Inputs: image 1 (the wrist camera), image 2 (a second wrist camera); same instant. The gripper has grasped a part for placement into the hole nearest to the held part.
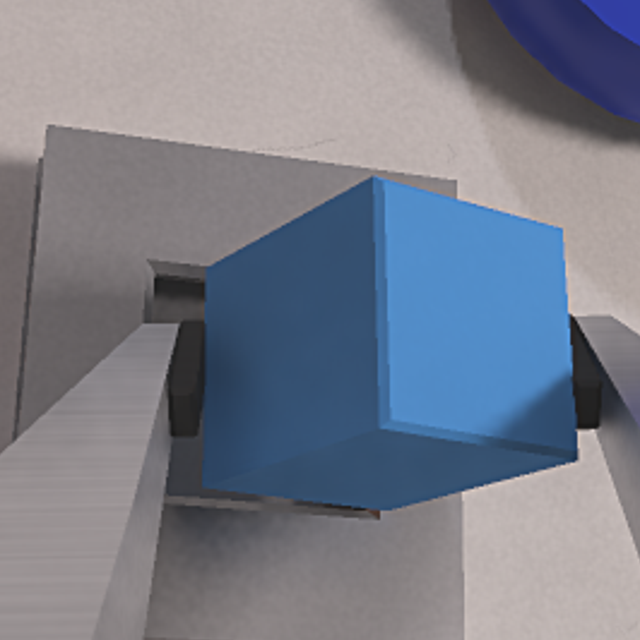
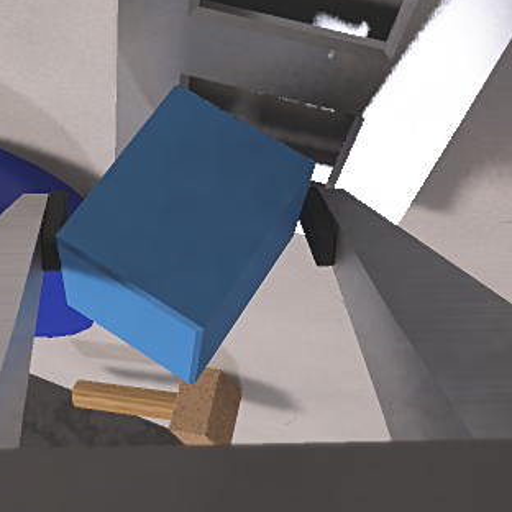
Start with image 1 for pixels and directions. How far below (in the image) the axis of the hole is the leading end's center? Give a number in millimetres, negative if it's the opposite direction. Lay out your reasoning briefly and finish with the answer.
Leading end at [294, 392], hole at [262, 388]
Gap along the axis ≈ 4.5 mm
Pushed straight in, it lands at [282, 405]
Its miss has a component of 15.3 px down in the image
Scale that way ≈ 9.95 px/mm
Offset = 15.3 / 9.95 = 1.5 mm
=> 1.5
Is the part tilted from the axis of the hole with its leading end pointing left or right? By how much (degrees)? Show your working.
Leading end at [294, 392]
20 mm back along its center line: [429, 339]
If it were straight, that would be at [357, 326]
The difference has a component of 76.7 px right
At about 11.55 px/mm, that's 76.7 / 11.55 = 6.6 mm
Its back end leans asin(6.6 / 20) = 19° that way, so its leading end points left
=> 19 degrees left
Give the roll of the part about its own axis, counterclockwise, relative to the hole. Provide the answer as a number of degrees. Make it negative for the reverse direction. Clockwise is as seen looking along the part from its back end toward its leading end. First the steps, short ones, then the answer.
Across its leading end, its midline runs from [294, 295] to [295, 494]
Matched to the hole, that would run from [297, 296] to [292, 493]
So it's rolled about 2° counterclockwise
=> 2
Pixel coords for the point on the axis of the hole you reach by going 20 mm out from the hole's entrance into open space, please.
[319, 323]
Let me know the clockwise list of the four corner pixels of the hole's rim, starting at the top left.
[156, 269], [371, 294], [370, 508], [143, 491]
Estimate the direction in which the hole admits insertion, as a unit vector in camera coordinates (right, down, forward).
[-0.27, 0.34, 0.90]
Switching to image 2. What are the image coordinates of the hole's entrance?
[259, 141]
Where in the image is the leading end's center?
[239, 160]
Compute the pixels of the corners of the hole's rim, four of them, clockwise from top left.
[187, 79], [356, 119], [323, 196], [176, 159]
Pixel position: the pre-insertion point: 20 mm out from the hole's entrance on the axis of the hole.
[228, 273]
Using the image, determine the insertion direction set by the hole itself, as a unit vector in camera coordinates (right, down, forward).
[0.25, -0.85, 0.46]
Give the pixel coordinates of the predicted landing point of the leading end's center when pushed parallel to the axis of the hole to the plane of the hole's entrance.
[246, 132]
